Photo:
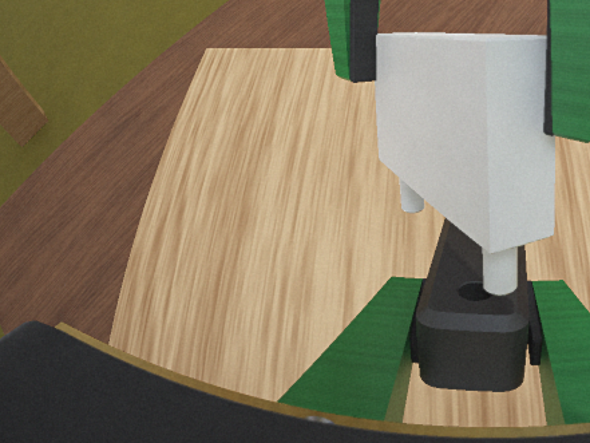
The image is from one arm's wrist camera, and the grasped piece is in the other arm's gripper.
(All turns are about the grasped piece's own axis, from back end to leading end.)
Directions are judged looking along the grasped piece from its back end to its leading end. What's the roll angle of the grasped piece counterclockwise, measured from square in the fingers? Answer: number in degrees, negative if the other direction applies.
-16
